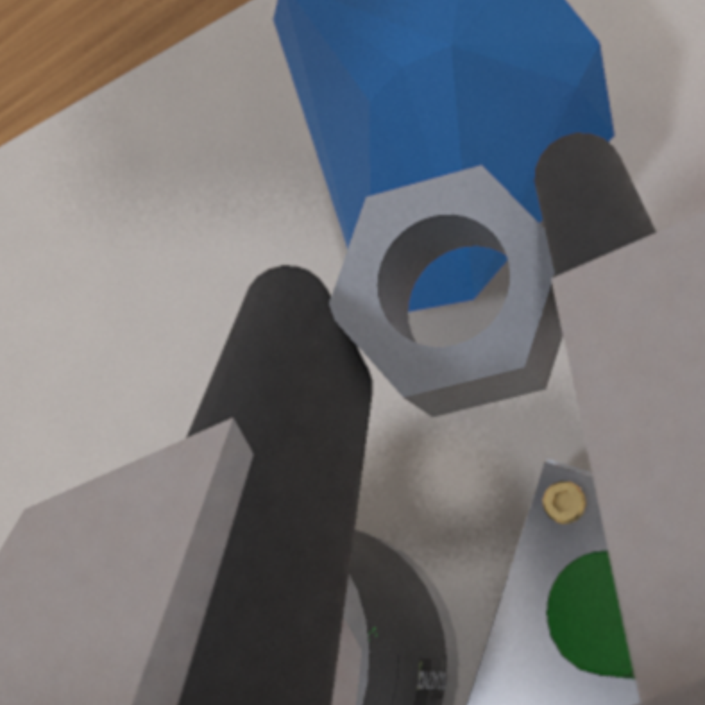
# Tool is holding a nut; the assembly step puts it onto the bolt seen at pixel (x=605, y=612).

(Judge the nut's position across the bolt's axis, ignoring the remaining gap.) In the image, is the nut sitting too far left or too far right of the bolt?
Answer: Left
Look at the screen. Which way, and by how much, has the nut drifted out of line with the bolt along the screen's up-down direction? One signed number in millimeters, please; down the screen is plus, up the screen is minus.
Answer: -37.6 mm
